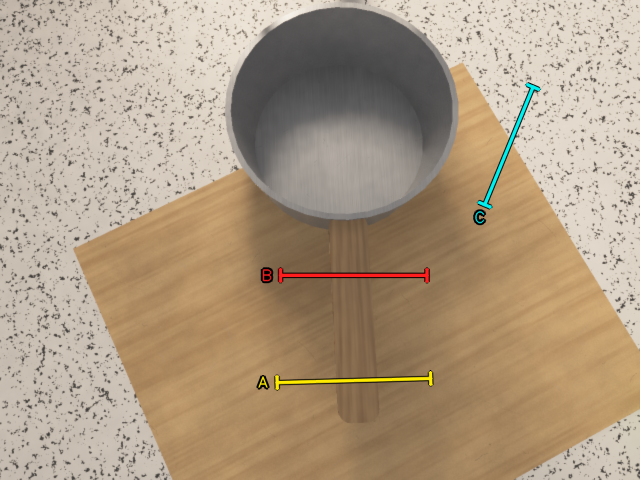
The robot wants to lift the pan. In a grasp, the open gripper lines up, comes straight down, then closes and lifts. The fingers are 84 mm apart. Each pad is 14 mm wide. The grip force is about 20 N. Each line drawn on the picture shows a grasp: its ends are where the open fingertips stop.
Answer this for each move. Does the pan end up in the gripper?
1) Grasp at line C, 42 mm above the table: No
